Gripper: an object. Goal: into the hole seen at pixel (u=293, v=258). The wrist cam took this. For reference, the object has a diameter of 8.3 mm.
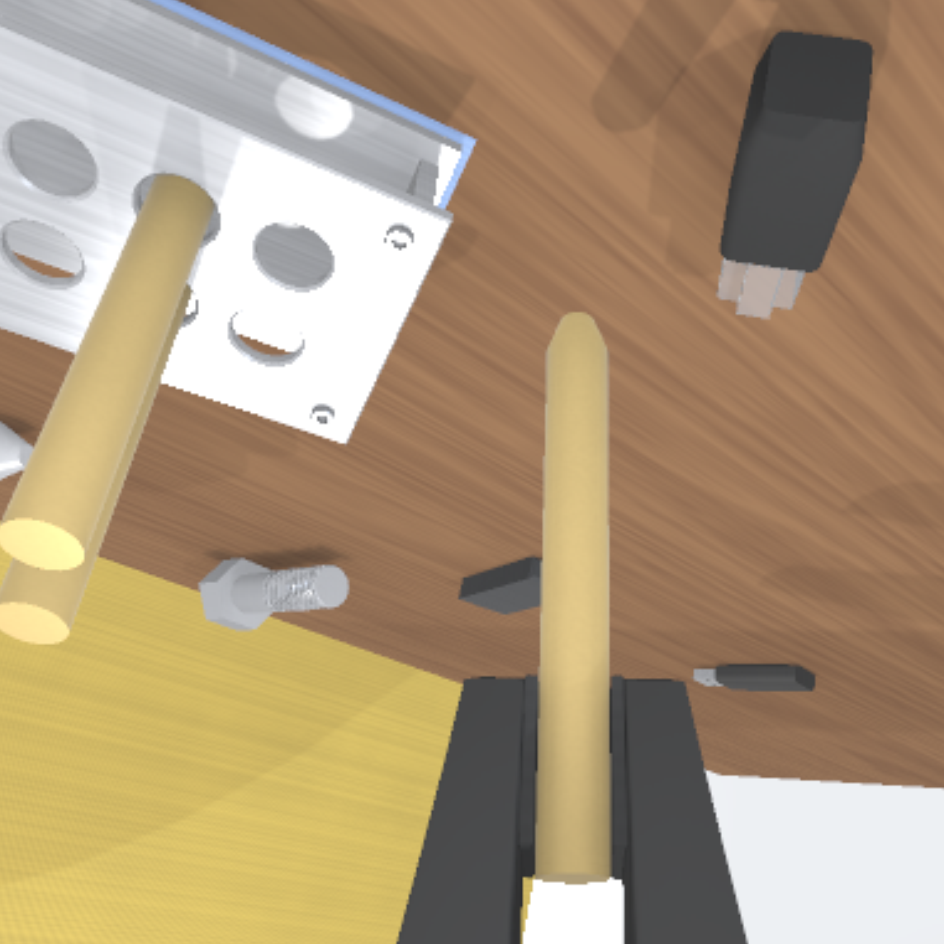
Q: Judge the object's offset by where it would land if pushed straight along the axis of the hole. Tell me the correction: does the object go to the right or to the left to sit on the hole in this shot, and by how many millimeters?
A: To the left, 40.1 millimeters

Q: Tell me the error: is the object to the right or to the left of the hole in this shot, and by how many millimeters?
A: To the right, 40.1 millimeters

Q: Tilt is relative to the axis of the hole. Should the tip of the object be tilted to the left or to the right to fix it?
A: The tip should be tilted to the right.

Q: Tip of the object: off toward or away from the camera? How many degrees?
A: Toward, 12°

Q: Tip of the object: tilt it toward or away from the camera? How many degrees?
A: Away, 12°

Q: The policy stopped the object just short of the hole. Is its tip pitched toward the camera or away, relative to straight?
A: Its tip is pitched toward the camera.
